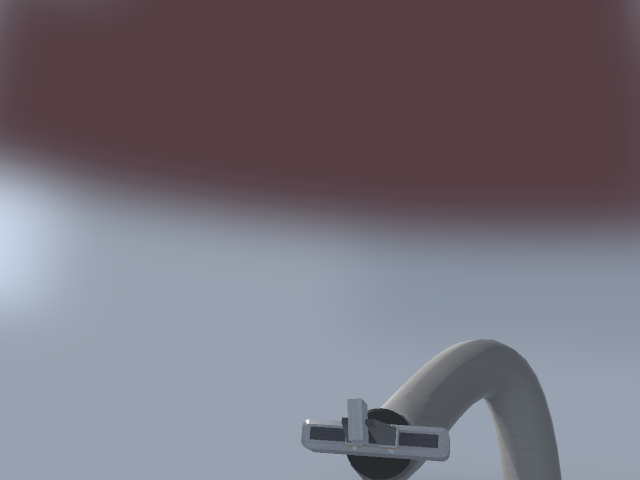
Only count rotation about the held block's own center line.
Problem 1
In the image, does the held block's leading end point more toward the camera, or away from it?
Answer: Toward
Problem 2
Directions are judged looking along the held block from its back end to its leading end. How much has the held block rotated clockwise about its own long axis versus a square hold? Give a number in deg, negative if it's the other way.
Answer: 6
